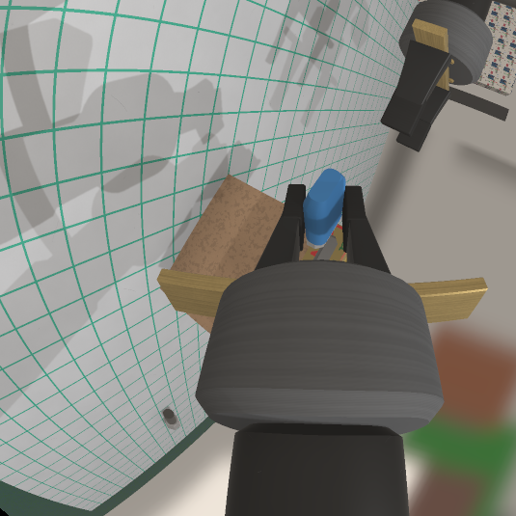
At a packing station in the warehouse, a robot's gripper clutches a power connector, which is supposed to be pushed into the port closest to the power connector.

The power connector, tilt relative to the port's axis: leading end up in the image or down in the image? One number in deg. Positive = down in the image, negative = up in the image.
11
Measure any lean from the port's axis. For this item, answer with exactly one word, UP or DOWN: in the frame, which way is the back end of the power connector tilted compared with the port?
UP
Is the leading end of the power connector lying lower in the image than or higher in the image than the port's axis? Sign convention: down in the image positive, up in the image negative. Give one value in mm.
-6
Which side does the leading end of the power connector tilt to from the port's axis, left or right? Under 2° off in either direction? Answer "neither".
Left
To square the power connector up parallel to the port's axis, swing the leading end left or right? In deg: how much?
11° right
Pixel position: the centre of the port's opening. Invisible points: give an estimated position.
(325, 251)
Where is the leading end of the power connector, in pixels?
(323, 232)
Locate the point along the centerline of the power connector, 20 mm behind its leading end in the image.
(324, 214)
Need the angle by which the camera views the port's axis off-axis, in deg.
14
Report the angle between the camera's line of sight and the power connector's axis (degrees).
25
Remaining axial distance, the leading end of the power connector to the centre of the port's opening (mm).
Hard to tell when looking along the axis: roughly 17 to 36 mm. A side view would help.
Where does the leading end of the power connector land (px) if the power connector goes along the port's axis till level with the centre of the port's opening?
(331, 242)
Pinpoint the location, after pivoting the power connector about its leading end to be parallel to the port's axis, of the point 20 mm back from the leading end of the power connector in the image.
(316, 222)
